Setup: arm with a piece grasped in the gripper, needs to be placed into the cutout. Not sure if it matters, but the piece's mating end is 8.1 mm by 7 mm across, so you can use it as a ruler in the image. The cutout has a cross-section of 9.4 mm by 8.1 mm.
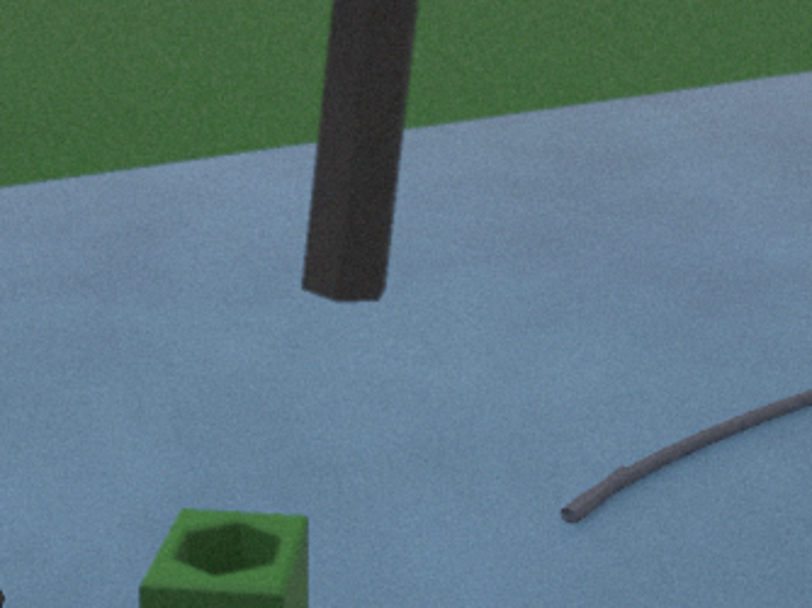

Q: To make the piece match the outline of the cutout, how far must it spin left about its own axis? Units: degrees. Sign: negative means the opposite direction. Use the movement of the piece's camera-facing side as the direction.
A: -3
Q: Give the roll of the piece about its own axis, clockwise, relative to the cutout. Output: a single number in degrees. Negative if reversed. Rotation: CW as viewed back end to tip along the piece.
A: 3
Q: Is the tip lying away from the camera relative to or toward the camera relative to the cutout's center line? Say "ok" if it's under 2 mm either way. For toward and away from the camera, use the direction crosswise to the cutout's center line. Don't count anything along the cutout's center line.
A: Away
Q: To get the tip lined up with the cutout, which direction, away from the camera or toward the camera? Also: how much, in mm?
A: 9.8 mm toward
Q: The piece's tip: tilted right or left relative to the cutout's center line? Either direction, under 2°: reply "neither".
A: Left
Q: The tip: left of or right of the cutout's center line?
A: Right
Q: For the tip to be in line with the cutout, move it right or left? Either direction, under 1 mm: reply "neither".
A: Left
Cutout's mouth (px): (228, 545)
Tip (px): (343, 289)
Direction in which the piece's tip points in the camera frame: [-0.11, 0.99, 0.07]
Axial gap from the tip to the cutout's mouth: 18.2 mm
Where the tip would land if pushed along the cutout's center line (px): (342, 489)
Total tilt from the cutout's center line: 6°
